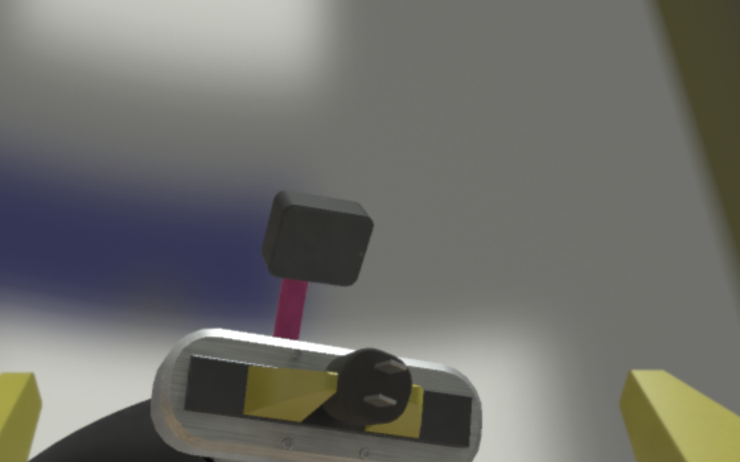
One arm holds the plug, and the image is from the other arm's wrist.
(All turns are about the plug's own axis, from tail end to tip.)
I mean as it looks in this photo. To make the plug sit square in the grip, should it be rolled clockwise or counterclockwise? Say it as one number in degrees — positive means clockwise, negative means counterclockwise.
-13
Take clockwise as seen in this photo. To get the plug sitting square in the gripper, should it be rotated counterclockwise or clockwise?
Counterclockwise
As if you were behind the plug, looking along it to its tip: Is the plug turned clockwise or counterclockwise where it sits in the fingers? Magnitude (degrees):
Counterclockwise, 13°
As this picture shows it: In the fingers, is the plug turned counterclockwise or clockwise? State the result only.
Clockwise
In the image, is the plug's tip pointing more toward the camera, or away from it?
Toward
